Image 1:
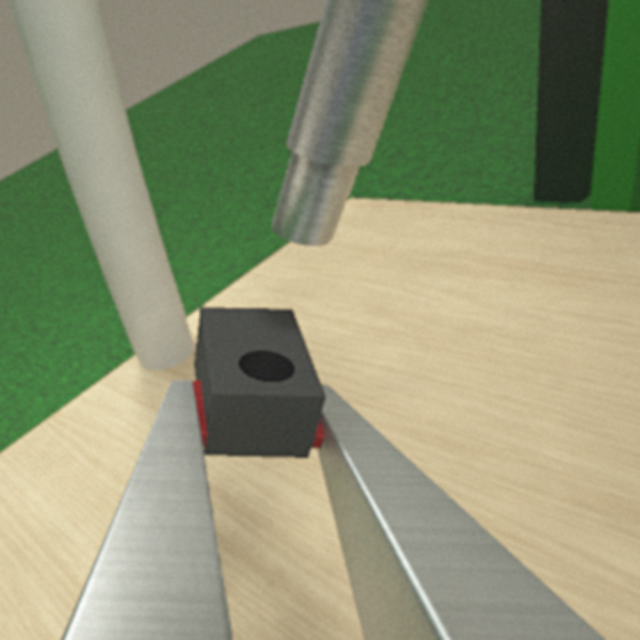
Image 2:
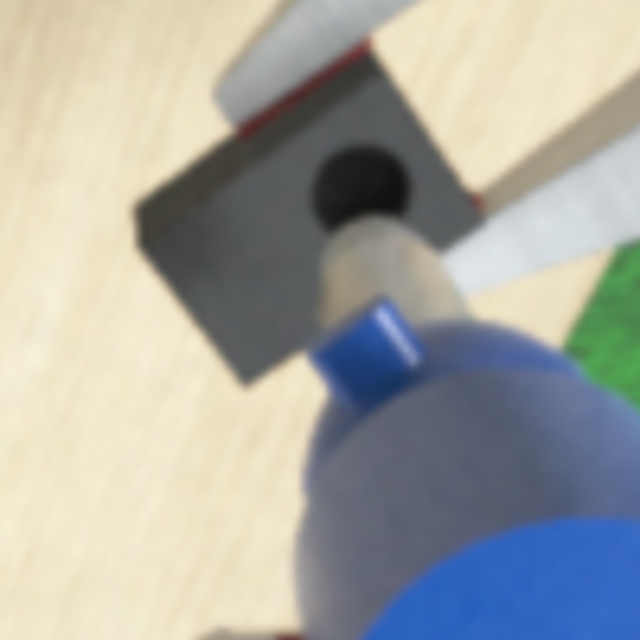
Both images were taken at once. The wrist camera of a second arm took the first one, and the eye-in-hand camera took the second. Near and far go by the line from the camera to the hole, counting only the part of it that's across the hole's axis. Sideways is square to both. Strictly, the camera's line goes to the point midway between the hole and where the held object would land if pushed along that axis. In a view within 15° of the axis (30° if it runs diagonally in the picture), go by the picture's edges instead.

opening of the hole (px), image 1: (266, 365)
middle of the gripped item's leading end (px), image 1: (301, 233)
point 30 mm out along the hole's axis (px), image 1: (294, 223)
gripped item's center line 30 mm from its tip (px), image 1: (364, 37)
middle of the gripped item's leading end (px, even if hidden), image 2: (373, 271)
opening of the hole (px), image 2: (361, 193)
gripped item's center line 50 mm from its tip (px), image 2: (436, 421)
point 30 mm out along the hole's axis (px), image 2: (399, 284)
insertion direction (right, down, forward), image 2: [0.00, -0.51, 0.86]
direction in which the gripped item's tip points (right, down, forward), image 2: [0.04, -0.43, 0.90]
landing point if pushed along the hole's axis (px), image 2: (340, 188)
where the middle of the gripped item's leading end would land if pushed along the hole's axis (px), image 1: (274, 361)
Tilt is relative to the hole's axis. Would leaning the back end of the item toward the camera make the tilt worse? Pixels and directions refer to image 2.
Yes
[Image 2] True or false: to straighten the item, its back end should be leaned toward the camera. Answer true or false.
false
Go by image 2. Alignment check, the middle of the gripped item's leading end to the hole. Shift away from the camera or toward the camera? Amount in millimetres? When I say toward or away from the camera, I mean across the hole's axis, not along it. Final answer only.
away, 2 mm
